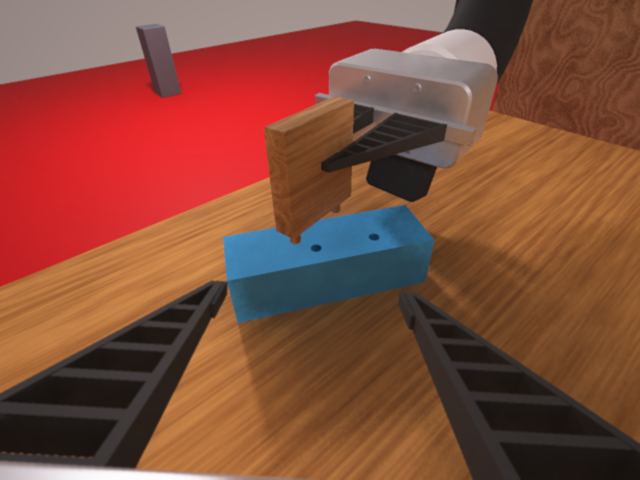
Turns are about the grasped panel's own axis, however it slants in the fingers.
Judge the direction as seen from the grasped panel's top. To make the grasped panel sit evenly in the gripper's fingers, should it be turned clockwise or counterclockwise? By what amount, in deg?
0 degrees
